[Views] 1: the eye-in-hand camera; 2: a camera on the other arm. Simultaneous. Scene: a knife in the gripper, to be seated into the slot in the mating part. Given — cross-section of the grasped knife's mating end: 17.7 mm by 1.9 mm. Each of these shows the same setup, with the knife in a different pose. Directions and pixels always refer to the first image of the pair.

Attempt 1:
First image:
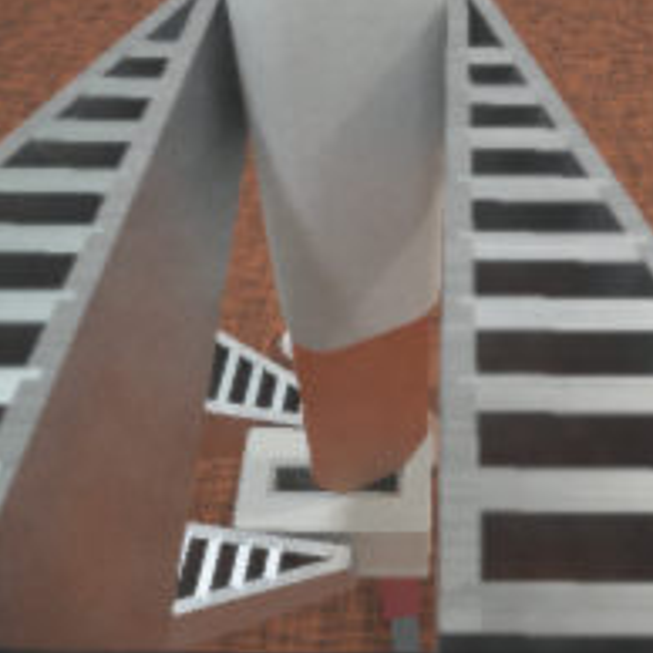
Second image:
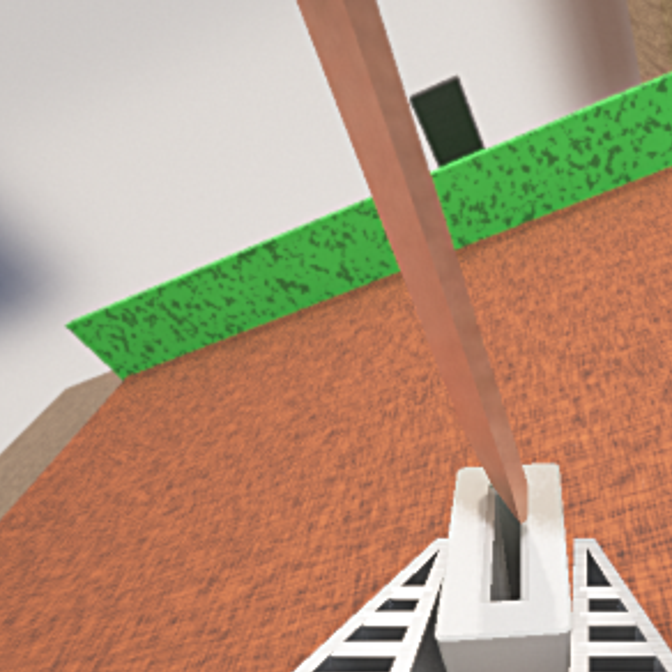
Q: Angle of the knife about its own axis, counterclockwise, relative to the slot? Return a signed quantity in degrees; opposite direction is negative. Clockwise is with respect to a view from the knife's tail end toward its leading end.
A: 24
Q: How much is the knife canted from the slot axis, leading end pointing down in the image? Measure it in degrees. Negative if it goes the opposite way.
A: 10
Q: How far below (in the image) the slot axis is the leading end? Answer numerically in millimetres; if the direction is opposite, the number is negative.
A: 0.3
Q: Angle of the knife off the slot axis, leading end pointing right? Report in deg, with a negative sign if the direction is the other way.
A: 0
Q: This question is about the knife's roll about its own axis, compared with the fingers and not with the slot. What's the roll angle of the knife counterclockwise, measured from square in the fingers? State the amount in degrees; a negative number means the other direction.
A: 24

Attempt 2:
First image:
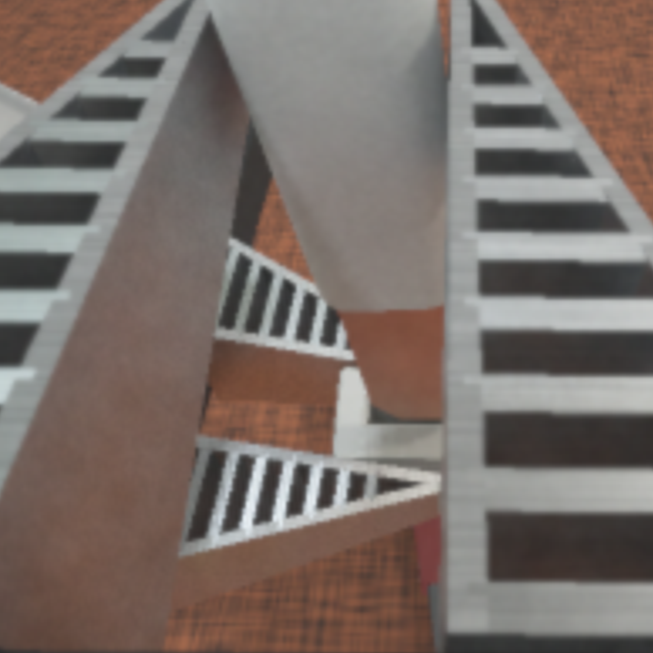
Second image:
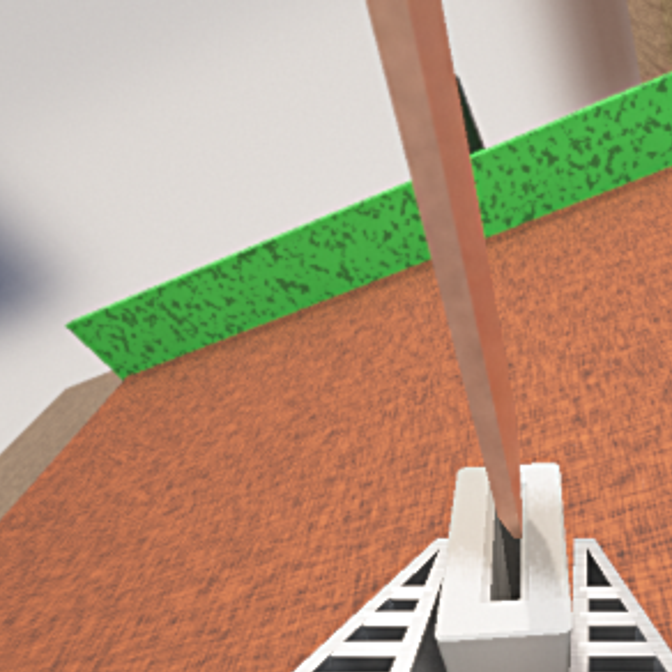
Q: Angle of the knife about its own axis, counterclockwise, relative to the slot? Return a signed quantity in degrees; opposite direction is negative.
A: 1
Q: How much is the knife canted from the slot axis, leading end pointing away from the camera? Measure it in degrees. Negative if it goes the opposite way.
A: -3
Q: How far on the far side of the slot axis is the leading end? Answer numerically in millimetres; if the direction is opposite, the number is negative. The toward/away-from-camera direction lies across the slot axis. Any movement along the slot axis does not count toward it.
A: -1.7
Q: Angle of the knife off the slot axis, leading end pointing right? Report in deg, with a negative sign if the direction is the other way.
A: 6
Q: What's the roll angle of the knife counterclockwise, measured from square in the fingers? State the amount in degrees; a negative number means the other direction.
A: 0
